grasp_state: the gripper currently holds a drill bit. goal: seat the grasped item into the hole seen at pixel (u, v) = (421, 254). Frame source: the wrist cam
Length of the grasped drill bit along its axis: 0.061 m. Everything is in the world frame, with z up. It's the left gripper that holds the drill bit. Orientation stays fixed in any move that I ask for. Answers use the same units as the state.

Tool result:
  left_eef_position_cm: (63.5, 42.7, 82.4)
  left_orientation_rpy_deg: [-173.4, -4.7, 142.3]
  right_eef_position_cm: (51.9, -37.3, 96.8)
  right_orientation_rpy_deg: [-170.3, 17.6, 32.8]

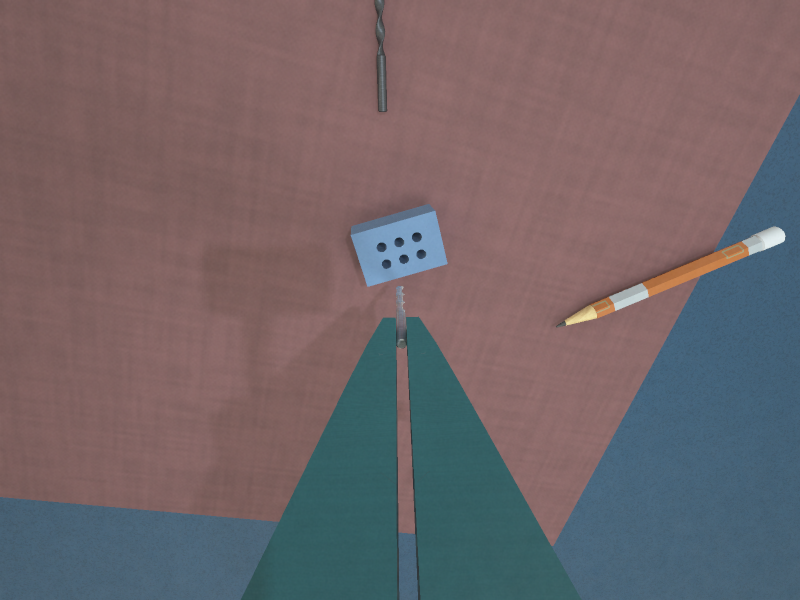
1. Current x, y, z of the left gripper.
(63.5, 42.7, 82.4)
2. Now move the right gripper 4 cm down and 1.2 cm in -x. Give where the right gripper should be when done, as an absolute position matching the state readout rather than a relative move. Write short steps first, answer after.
Now at (51.9, -37.3, 96.8)
Move by (-1.2, 0.0, -4.0)
x: 51.9 - 1.2 = 50.7
y: -37.3 + 0.0 = -37.3
z: 96.8 - 4.0 = 92.8
Answer: (50.7, -37.3, 92.8)
